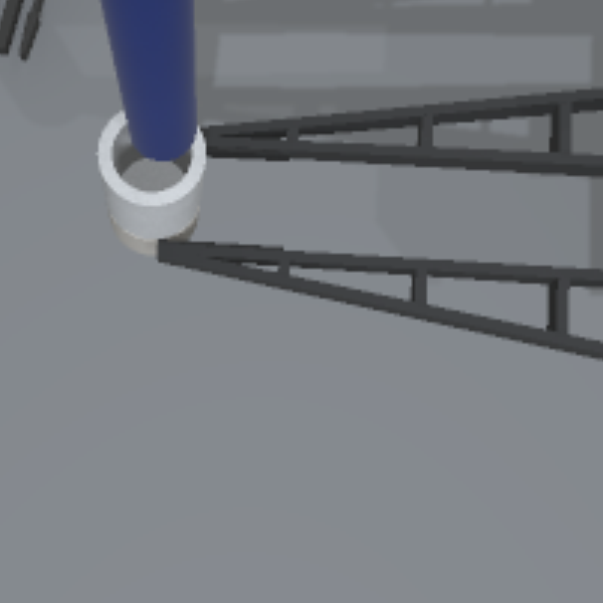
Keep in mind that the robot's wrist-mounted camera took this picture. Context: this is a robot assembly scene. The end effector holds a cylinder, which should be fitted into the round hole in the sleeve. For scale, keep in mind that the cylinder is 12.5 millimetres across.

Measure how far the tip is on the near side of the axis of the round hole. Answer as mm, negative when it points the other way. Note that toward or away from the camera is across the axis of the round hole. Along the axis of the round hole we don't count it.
-4
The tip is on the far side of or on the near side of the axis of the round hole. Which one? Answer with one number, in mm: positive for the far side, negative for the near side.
4
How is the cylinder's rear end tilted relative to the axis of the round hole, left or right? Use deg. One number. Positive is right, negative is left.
-2.2
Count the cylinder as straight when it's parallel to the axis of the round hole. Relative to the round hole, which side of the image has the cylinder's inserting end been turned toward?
Right
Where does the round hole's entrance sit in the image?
(152,153)
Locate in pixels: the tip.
(162,128)
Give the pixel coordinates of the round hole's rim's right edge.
(192,152)
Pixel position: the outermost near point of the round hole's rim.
(152,192)
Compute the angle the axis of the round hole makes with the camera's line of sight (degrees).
18.0 deg
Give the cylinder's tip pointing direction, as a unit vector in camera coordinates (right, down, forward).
[0.02, 0.21, 0.98]
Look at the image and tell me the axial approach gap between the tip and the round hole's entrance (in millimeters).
2 mm
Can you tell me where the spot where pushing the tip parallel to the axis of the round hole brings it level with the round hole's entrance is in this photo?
(162,132)
